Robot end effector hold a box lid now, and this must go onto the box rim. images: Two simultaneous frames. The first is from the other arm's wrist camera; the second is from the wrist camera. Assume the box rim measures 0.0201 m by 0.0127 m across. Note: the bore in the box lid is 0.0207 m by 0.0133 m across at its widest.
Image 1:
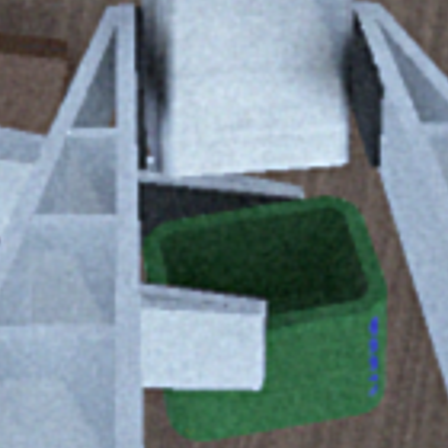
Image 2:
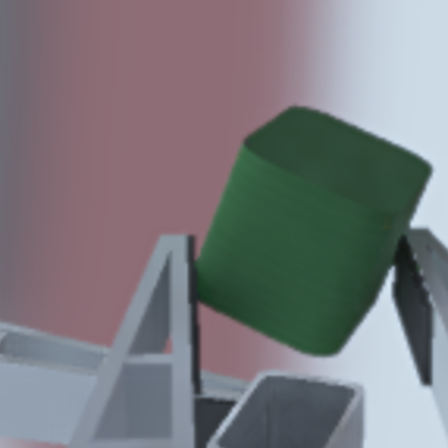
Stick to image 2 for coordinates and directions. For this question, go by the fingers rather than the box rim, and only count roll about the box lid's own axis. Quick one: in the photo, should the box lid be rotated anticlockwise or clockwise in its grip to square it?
It should be rotated anticlockwise in its grip.
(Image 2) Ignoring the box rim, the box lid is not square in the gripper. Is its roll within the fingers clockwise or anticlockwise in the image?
Clockwise
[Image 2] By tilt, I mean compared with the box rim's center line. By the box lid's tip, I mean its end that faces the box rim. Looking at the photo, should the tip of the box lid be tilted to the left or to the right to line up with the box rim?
To the right.
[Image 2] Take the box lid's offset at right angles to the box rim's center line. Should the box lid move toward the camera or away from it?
toward
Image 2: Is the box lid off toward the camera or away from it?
away
